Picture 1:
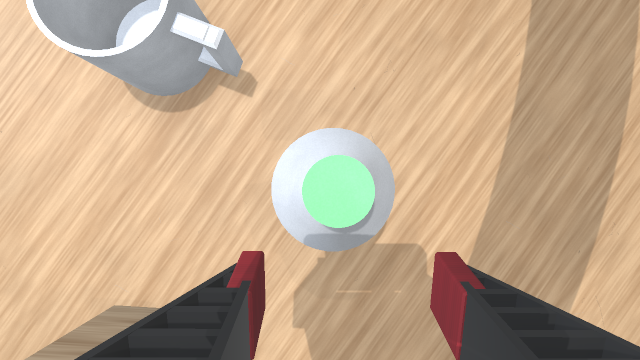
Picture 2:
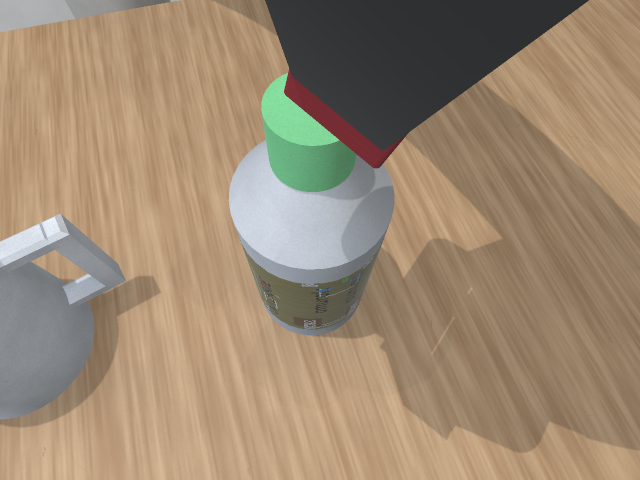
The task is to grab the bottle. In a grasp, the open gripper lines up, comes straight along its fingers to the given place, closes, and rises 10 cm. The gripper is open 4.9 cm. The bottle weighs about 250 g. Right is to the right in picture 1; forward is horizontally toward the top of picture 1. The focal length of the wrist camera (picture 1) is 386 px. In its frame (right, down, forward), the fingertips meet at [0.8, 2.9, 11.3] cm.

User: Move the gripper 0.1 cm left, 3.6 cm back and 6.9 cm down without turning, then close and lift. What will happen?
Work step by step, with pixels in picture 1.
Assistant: Open fingertips: [282, 319] and [386, 320]
Their height above the table: 11.3 cm
Way in: clear.
Between the pads: nothing. They close 4.1 cm to the side of it.
Answer: The fingers miss it, and close on air.
